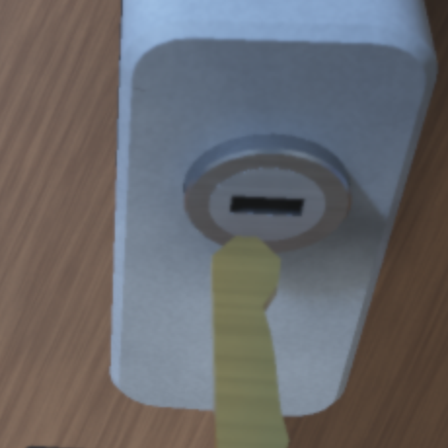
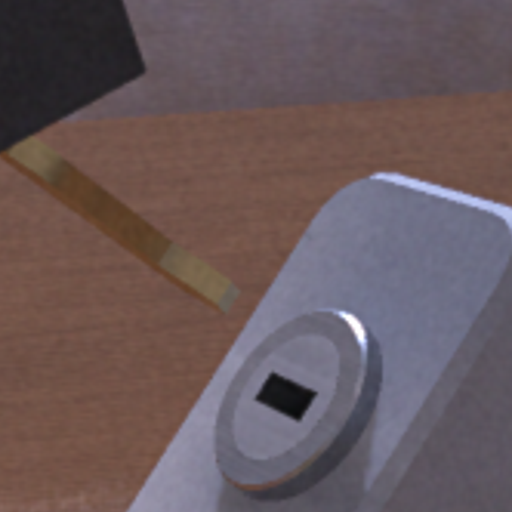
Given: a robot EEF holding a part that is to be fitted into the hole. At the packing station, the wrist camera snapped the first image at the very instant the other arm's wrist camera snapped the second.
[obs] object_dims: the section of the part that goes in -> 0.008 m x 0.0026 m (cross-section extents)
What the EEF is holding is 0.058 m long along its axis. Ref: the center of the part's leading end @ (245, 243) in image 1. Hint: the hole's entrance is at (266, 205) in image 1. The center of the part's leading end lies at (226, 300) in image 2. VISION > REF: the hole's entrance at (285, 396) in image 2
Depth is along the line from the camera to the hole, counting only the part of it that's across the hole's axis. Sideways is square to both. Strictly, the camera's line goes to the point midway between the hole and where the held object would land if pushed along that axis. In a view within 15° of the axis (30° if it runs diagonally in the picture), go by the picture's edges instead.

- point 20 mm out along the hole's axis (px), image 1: (276, 344)
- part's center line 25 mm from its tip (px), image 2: (37, 161)
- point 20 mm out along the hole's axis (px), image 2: (141, 293)
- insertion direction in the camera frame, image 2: [0.68, 0.49, 0.54]
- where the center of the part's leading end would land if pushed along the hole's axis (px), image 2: (292, 349)
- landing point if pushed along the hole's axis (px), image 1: (242, 180)

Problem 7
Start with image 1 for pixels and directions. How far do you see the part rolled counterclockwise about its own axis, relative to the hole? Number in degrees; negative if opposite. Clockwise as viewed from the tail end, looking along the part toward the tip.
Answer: 0

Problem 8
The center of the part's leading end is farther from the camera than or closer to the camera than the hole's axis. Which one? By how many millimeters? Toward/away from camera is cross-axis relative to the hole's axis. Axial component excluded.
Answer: closer, 5.0 mm

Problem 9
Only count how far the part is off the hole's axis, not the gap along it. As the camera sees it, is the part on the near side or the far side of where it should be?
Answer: the near side
